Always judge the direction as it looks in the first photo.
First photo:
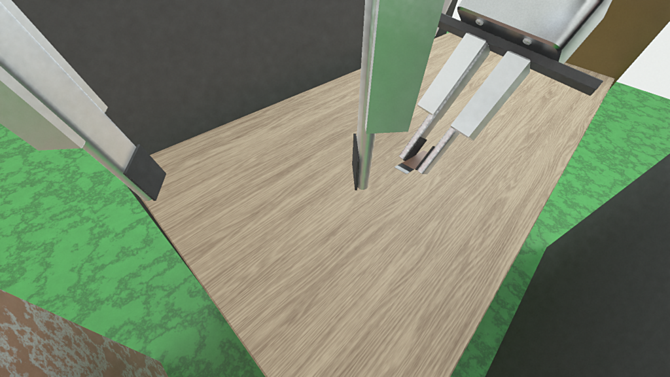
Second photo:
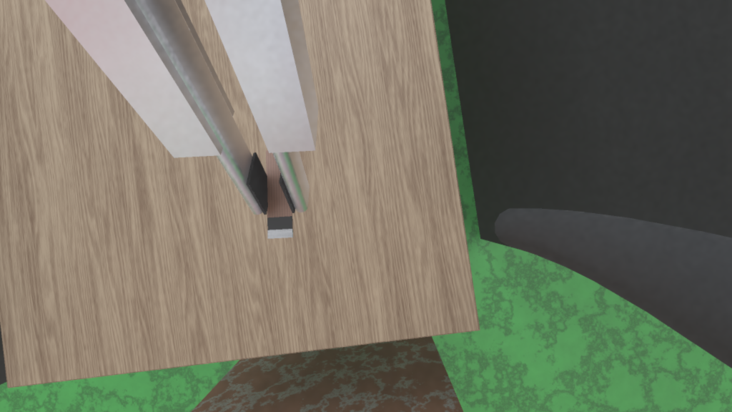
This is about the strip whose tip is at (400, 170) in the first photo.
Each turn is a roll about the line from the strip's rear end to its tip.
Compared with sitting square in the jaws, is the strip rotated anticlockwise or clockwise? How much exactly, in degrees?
11.4 degrees anticlockwise

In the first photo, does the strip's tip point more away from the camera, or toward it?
Toward

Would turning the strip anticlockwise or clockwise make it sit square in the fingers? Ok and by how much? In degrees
11.4 degrees clockwise
